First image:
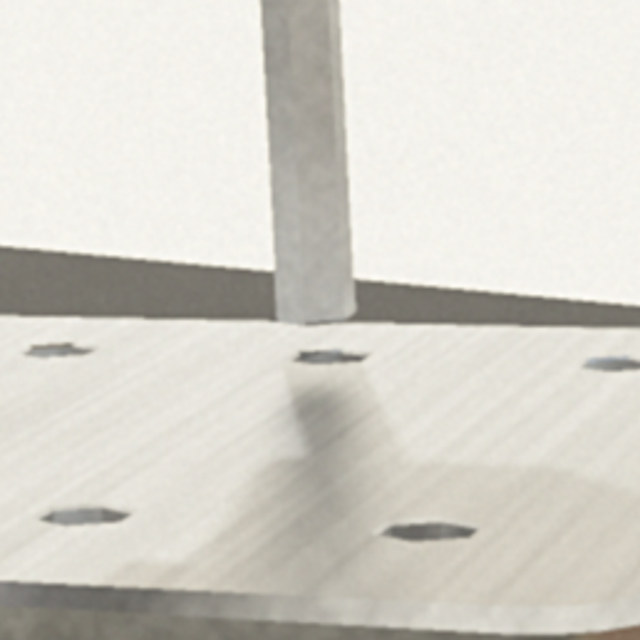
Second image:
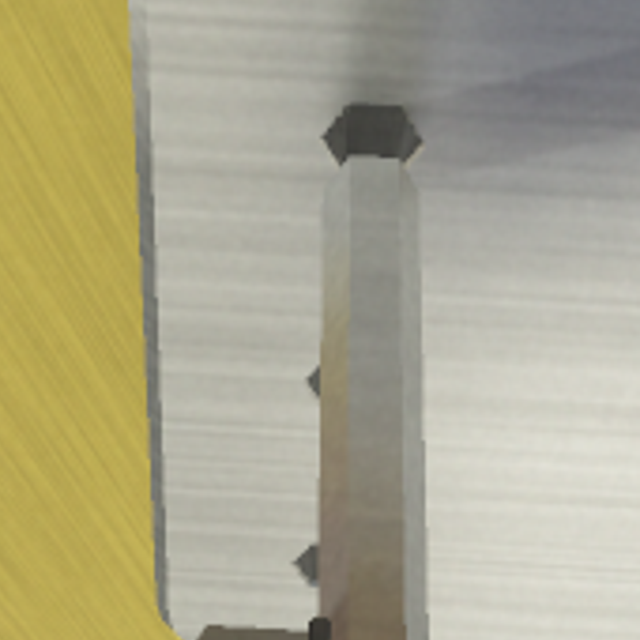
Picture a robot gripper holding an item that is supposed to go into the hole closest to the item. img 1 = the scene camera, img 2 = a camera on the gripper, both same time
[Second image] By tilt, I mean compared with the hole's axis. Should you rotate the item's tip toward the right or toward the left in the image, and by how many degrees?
Toward the right, 2°
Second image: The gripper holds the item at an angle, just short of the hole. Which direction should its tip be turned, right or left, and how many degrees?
Right, 2 degrees
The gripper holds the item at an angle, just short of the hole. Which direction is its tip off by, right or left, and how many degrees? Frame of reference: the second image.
Left, 2 degrees
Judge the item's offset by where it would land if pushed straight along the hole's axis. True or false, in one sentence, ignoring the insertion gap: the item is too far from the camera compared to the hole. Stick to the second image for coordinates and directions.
True, it is too far from the camera.
